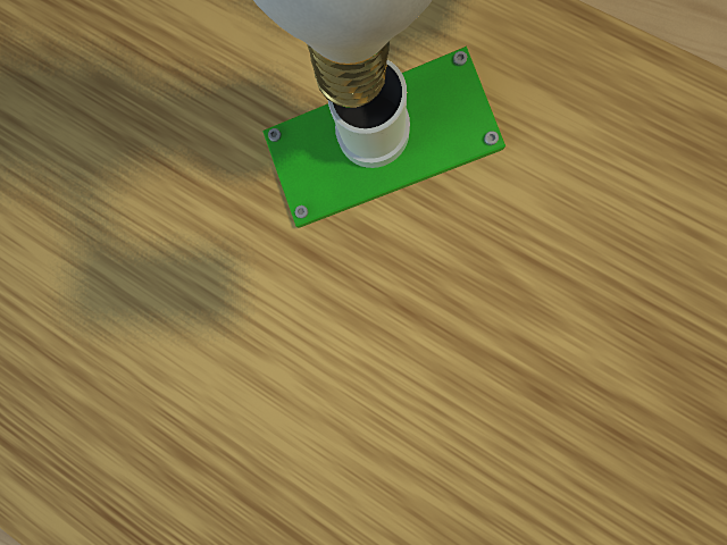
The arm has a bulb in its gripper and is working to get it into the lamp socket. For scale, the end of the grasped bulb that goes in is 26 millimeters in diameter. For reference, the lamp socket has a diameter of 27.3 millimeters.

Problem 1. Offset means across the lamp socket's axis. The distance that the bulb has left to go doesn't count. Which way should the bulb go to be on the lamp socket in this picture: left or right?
right
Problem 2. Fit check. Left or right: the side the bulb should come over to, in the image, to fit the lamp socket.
Right
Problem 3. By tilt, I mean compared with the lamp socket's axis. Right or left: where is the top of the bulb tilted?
right
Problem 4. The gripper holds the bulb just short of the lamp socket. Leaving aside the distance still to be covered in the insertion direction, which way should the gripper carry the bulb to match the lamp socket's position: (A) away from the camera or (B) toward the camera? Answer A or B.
B
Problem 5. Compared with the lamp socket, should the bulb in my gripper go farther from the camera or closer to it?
It should go closer to the camera.
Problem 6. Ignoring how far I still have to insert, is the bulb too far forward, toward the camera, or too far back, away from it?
It's too far back.
